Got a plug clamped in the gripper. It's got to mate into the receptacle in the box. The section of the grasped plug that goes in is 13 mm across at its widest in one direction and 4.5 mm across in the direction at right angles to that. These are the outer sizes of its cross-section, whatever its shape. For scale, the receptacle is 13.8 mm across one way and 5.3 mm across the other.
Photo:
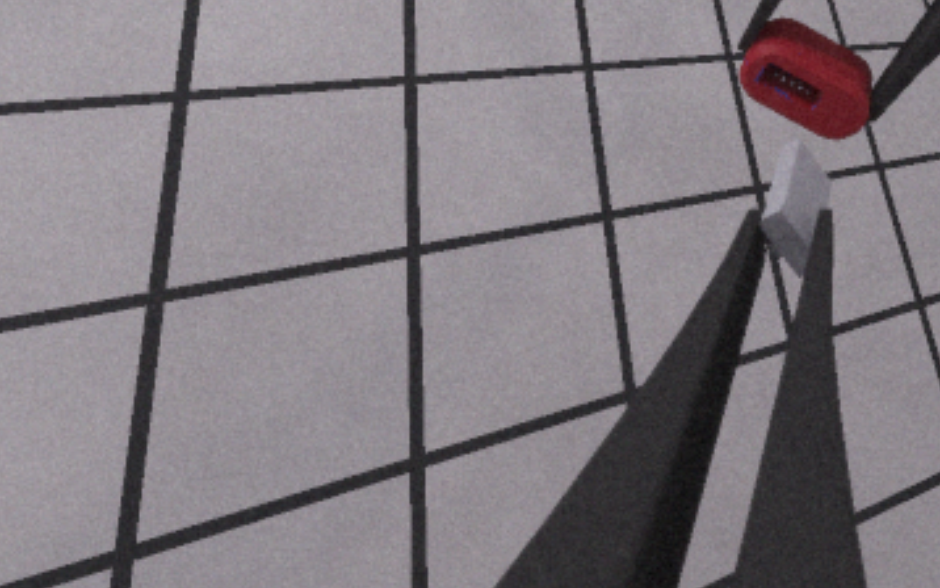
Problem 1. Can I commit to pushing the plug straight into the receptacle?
Not yet. Tilt the plug's back end 6° closer to the camera, pivoting on its tip. Turn it 28° counterclockwise, as seen from its back end. Move the plug 7.5 mm left and 11.5 mm closer to the camera. Then push it straight in.
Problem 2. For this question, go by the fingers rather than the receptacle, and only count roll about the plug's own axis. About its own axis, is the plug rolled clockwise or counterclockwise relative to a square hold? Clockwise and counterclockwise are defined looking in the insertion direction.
Counterclockwise
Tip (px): (807, 164)
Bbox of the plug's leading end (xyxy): [780, 137, 833, 192]
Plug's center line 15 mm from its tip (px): (796, 215)
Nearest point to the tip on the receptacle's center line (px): (784, 107)
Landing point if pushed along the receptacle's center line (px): (812, 141)
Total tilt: 6°
